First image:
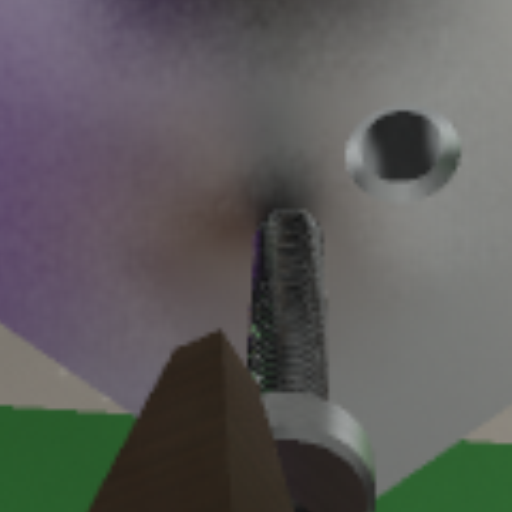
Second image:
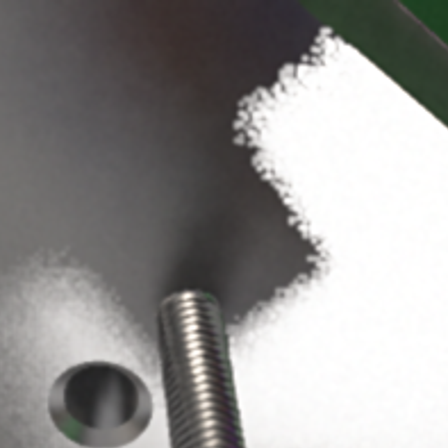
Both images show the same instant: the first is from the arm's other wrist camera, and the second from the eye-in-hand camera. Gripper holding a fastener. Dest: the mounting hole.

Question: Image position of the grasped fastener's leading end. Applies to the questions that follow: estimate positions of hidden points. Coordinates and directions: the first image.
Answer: (289, 237)

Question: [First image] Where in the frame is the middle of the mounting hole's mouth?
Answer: (403, 154)

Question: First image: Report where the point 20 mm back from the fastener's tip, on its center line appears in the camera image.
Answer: (287, 327)

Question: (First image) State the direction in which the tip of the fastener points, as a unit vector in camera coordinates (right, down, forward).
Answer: [0.01, -0.64, 0.77]

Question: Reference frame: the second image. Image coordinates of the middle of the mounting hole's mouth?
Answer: (100, 406)

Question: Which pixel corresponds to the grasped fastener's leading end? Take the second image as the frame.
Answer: (189, 317)

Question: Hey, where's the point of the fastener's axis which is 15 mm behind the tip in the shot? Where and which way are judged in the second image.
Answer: (201, 403)

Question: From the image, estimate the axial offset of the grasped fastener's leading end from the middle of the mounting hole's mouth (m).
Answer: 0.001

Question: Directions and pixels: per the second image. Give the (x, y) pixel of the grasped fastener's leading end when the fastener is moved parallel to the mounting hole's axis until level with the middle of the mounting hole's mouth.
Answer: (189, 314)

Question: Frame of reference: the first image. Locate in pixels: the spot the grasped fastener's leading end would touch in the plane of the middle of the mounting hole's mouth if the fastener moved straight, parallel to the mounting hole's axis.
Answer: (288, 235)

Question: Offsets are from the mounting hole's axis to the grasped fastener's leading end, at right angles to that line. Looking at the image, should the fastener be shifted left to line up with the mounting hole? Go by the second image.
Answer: Yes

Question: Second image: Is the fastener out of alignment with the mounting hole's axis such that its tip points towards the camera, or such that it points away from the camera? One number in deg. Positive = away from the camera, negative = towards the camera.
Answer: -5

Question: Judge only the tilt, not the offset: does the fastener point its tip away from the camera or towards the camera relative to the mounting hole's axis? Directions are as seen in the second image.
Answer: towards

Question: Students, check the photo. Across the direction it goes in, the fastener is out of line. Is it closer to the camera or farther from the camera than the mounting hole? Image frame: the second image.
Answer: Closer

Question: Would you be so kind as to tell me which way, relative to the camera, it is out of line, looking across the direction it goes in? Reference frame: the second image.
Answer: Toward the camera

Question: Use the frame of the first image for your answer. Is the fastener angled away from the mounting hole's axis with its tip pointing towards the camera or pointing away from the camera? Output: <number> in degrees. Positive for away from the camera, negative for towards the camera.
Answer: 7

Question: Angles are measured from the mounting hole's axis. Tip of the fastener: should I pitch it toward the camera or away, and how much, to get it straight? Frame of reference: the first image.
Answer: Toward, 7°
